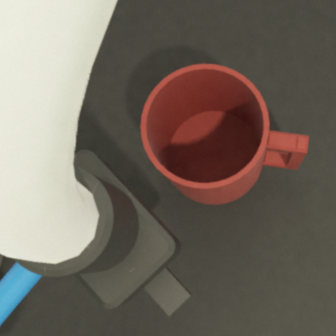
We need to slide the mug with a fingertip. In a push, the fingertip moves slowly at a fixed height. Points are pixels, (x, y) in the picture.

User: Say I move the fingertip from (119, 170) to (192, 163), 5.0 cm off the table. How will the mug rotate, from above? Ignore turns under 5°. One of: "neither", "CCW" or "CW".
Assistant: CCW
